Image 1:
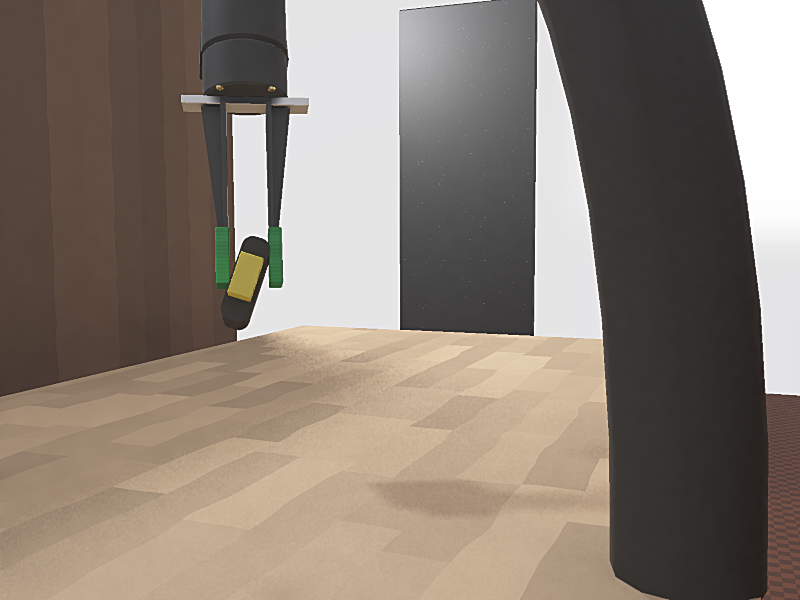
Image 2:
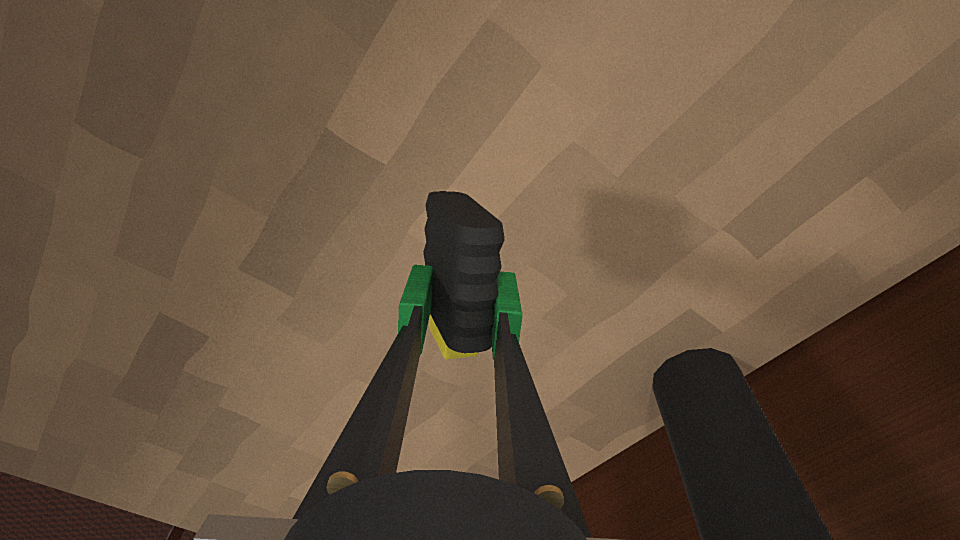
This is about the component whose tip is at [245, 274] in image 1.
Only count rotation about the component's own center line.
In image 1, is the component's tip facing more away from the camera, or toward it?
Toward

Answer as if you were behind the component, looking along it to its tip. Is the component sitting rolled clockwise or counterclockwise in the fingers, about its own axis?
Counterclockwise

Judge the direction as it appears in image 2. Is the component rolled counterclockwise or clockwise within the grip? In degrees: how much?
19 degrees counterclockwise
